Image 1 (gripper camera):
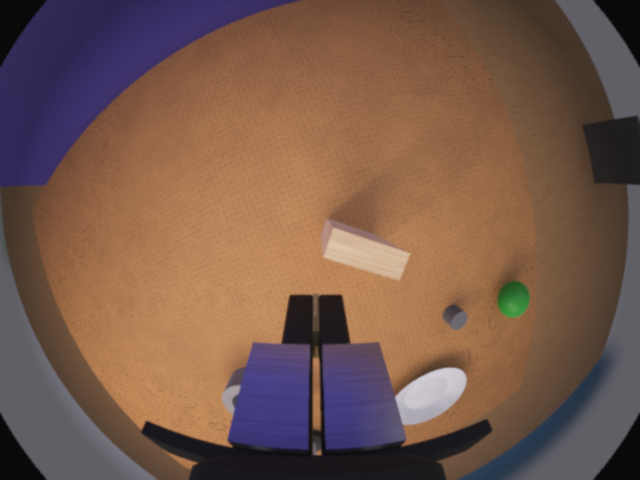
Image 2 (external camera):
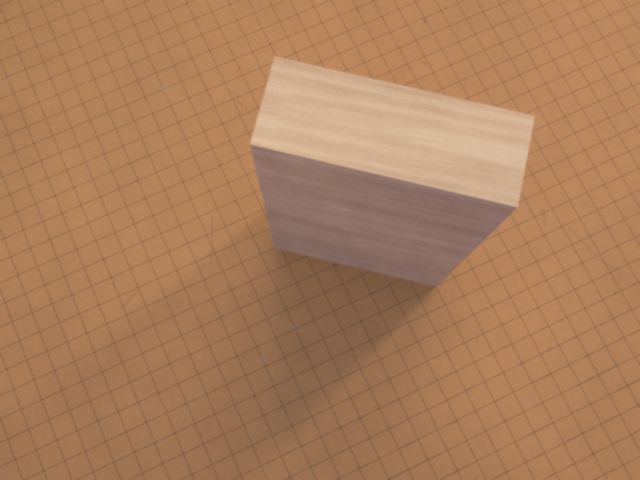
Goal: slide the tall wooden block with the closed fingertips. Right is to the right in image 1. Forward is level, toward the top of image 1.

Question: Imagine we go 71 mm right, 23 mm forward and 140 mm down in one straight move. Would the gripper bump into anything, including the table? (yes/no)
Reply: yes
